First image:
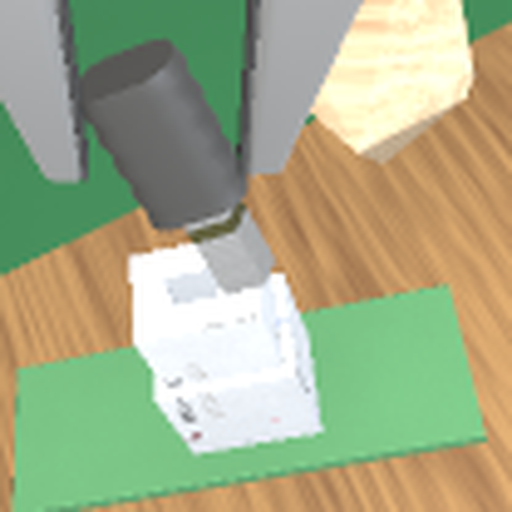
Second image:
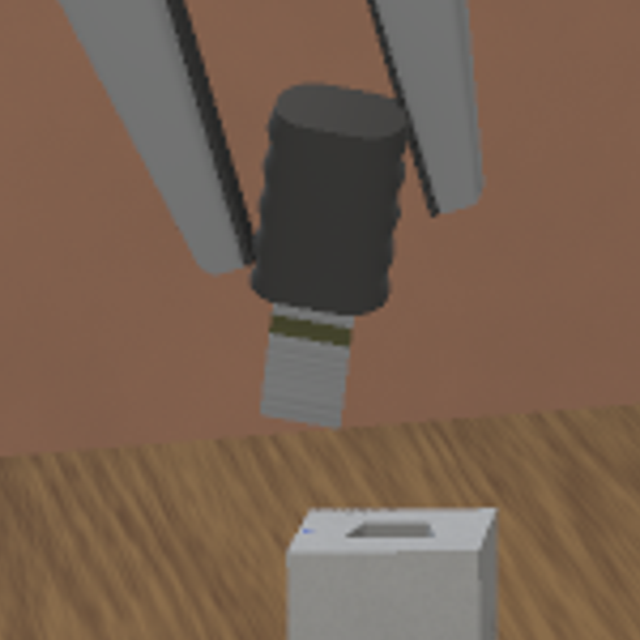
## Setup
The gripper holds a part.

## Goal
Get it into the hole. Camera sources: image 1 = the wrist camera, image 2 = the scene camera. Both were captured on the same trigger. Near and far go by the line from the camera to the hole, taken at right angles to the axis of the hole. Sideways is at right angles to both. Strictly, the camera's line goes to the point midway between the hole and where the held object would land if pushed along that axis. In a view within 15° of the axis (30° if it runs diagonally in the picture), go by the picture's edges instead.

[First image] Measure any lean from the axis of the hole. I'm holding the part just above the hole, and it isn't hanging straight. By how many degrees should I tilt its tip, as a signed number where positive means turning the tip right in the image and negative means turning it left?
-4°

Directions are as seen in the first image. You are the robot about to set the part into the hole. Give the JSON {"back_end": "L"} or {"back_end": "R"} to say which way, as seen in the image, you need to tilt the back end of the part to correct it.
{"back_end": "R"}

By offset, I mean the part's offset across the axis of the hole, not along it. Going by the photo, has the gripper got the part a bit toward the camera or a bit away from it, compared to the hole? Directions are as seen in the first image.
A bit toward the camera, 11.0 mm.

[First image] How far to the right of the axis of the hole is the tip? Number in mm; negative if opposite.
+8.1

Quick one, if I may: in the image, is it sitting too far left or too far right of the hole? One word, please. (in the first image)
right

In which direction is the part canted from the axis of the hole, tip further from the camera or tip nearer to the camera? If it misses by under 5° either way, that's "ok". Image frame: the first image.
Nearer

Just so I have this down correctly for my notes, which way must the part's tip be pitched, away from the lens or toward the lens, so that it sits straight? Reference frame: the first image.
Away
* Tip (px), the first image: (246, 279)
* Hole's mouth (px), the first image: (193, 286)
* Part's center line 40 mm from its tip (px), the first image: (123, 70)
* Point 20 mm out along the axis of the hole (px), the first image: (158, 222)
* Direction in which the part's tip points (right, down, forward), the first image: [0.43, 0.72, 0.55]
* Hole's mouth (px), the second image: (393, 530)
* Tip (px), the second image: (304, 411)
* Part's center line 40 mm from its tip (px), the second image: (341, 111)
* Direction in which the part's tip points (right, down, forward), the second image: [-0.19, 0.90, 0.40]
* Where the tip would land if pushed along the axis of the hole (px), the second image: (305, 510)
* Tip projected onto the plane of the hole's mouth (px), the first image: (263, 315)

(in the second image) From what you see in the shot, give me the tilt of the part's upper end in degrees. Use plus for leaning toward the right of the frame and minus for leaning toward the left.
7°

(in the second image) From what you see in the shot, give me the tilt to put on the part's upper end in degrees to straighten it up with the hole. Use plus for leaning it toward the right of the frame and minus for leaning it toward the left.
-7°
